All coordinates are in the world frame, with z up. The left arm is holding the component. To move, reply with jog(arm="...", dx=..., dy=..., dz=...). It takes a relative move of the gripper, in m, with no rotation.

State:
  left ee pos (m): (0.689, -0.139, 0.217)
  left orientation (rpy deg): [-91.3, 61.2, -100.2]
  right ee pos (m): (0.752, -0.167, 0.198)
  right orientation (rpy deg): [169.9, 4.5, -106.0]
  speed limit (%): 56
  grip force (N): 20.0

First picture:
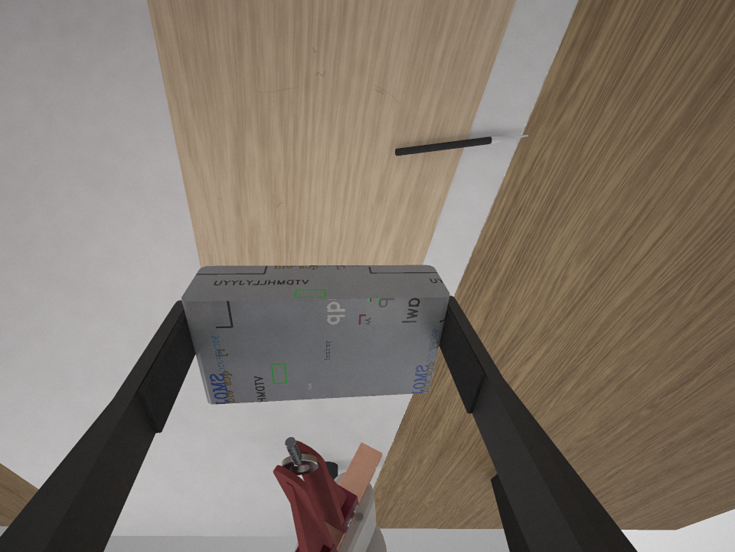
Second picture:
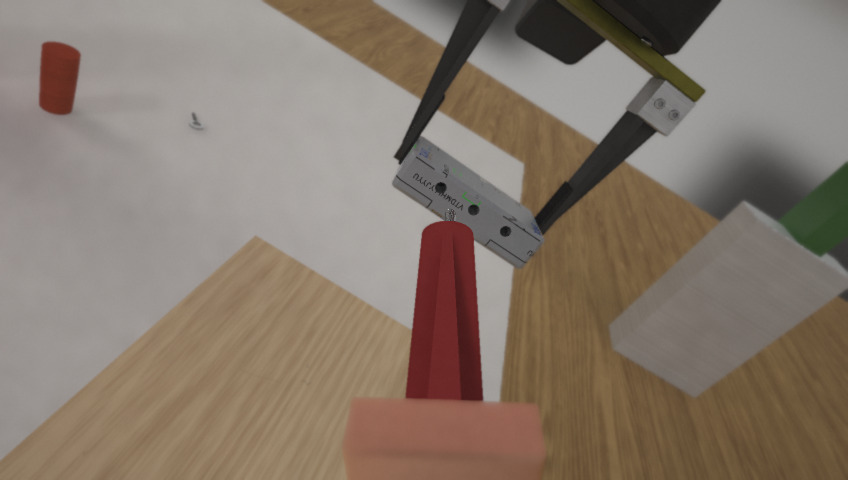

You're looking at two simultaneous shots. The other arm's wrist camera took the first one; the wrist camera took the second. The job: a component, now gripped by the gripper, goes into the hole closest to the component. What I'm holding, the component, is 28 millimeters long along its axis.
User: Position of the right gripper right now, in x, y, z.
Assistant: (0.752, -0.167, 0.198)

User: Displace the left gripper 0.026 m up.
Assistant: jog(arm="left", dx=0.000, dy=0.000, dz=0.026)

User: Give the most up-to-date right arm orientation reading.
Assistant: [169.9, 4.5, -106.0]
